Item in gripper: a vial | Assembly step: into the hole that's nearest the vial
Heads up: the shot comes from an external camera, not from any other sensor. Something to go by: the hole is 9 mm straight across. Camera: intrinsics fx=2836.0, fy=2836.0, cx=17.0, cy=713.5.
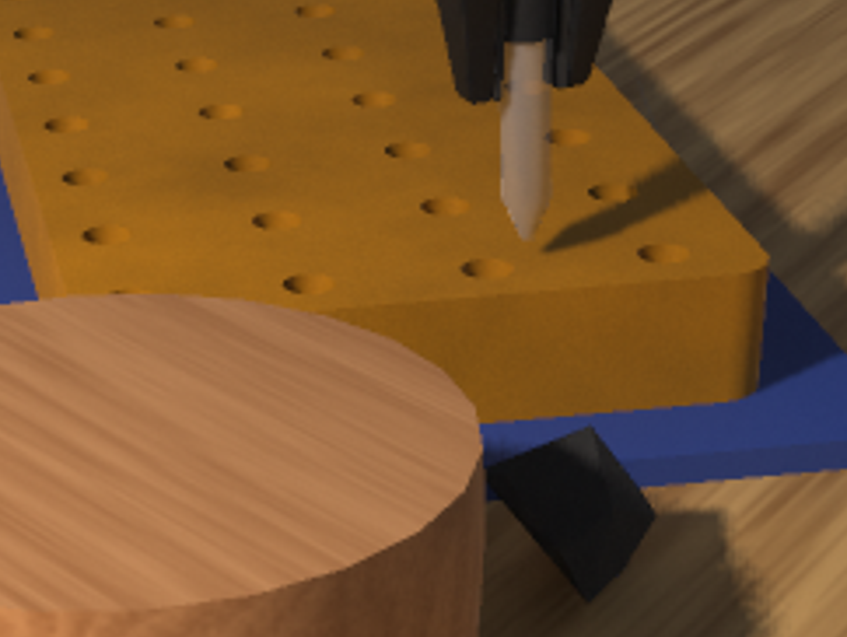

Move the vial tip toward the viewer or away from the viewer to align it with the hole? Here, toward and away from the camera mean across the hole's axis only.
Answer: Toward
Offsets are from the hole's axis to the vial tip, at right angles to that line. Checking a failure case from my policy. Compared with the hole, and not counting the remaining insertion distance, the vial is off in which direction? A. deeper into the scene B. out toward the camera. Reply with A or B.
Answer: A
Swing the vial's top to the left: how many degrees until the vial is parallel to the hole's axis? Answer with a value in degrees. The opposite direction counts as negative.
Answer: -3
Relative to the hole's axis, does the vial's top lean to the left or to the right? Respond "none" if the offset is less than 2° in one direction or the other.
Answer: Left
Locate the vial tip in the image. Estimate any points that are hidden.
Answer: (527, 238)
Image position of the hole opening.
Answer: (487, 268)
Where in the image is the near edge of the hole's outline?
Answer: (486, 278)
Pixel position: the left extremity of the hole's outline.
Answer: (460, 268)
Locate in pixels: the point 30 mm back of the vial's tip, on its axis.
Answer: (525, 65)
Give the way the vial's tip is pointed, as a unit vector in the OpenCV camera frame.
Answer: [0.10, 0.85, 0.51]
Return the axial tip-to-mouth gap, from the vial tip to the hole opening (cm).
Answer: 0.39 cm
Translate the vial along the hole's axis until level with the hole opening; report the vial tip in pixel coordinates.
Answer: (526, 260)
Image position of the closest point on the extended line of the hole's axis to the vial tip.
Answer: (488, 246)
